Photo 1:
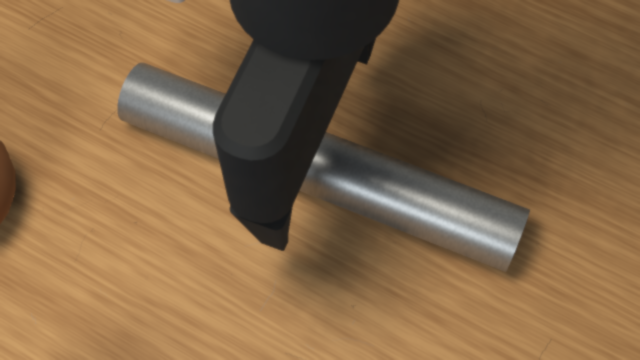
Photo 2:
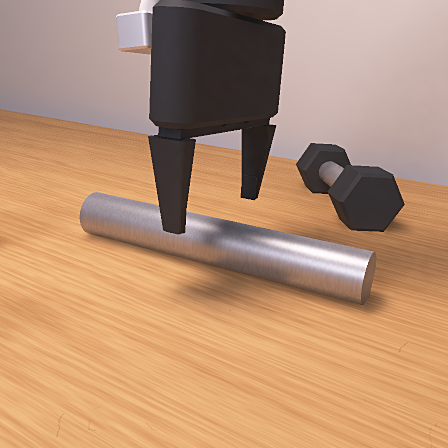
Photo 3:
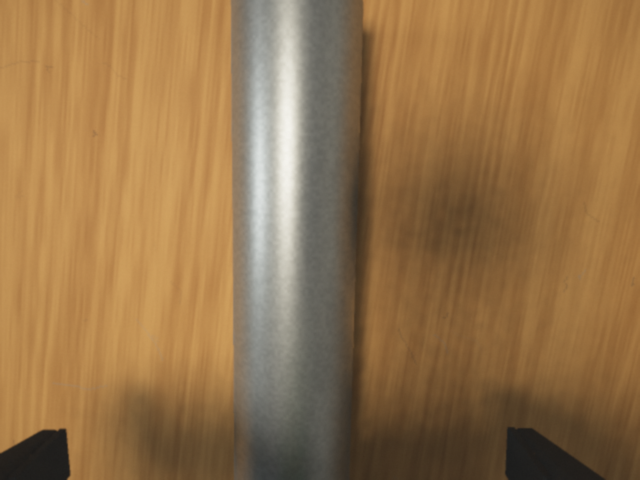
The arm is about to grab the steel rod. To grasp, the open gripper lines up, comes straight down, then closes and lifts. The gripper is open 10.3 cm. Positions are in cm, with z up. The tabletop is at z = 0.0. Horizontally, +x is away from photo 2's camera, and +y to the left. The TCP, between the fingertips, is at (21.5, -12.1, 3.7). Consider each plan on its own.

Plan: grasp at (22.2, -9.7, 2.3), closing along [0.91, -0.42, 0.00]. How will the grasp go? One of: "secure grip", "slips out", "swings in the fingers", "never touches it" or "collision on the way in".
slips out

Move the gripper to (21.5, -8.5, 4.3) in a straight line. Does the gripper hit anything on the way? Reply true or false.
false

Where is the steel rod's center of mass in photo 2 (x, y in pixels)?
(214, 241)
